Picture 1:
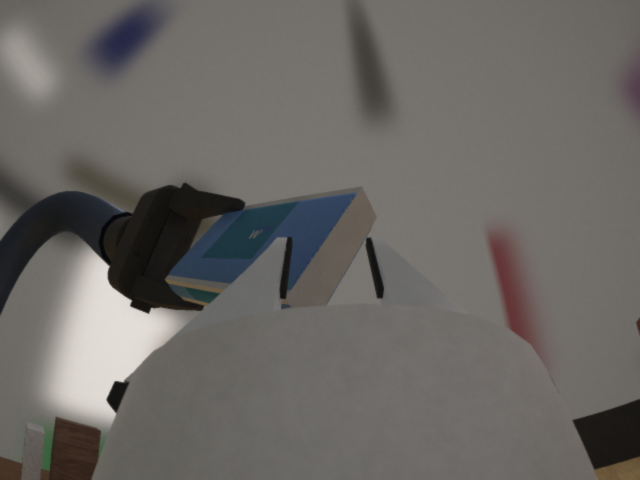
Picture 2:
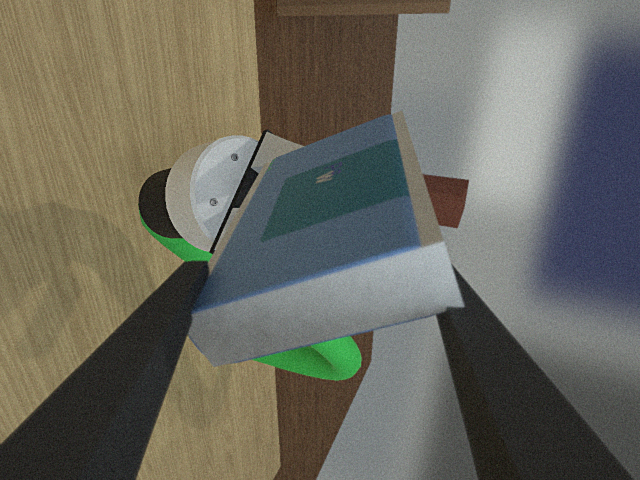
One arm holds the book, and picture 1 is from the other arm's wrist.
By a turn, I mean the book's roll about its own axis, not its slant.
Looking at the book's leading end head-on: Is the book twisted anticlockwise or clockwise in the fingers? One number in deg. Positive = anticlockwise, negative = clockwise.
-22
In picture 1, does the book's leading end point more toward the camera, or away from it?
toward
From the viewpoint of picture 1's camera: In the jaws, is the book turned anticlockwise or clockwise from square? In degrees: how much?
clockwise, 22°
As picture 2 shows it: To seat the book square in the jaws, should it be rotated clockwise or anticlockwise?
clockwise
